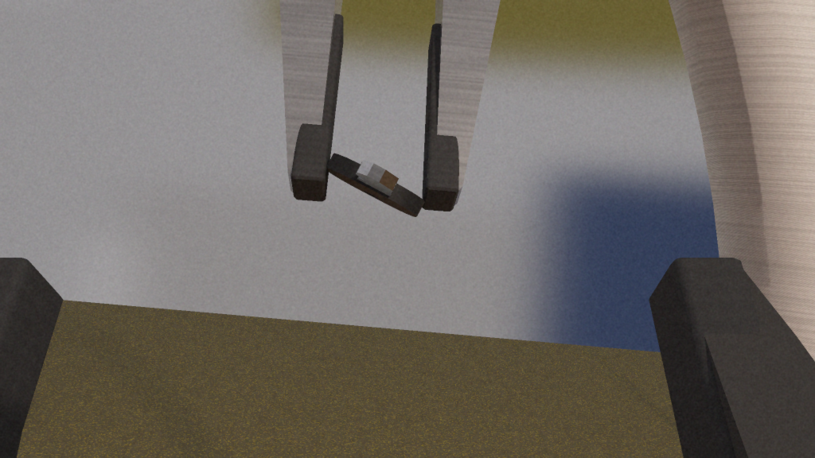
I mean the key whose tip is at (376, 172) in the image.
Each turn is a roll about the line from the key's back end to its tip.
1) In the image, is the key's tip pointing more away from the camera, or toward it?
Toward
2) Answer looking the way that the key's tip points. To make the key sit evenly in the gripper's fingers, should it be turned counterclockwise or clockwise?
Clockwise
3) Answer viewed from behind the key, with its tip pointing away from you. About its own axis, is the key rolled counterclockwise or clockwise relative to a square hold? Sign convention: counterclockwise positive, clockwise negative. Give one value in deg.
+23
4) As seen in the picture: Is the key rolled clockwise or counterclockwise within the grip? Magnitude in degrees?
23 degrees clockwise
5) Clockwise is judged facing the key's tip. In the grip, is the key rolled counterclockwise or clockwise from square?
Clockwise
